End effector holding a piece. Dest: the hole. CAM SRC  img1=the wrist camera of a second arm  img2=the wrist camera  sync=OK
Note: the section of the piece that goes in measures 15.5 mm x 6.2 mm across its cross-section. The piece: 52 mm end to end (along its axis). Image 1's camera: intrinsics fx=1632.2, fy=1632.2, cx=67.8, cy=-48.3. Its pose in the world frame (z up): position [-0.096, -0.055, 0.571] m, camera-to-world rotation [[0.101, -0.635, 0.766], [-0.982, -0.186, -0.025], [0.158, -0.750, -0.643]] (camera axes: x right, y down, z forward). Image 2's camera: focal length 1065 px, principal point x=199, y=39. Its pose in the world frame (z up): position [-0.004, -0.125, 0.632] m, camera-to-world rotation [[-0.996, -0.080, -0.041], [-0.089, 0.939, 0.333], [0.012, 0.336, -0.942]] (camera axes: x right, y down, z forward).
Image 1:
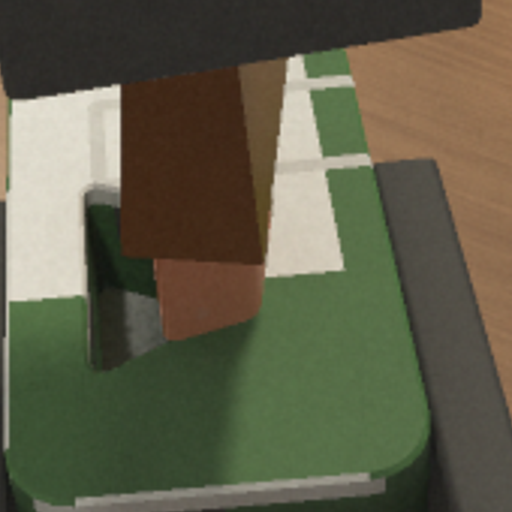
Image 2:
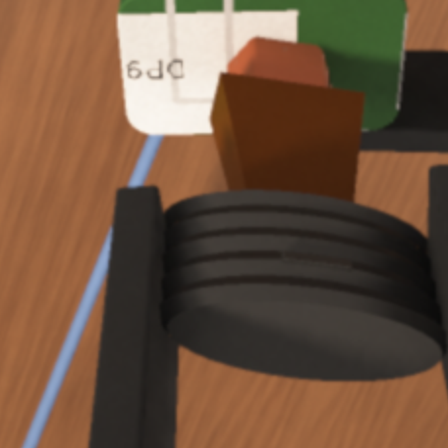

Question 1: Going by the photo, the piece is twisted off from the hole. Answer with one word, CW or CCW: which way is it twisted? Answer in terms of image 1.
CW
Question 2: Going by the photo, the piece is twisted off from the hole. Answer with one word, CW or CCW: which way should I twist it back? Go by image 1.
CCW
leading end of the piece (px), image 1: x=222, y=255
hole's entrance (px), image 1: x=134, y=268
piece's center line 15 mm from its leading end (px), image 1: x=208, y=98
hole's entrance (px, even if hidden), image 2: x=283, y=88
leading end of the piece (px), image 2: x=282, y=56
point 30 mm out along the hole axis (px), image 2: x=295, y=234
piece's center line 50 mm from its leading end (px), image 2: x=304, y=329
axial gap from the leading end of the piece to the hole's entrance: 0.1 mm
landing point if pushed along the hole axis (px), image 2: x=282, y=56
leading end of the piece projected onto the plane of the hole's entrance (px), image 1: x=222, y=257
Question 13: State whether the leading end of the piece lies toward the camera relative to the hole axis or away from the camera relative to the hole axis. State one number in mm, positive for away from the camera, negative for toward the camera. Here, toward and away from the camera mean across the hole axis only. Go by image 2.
-6.1
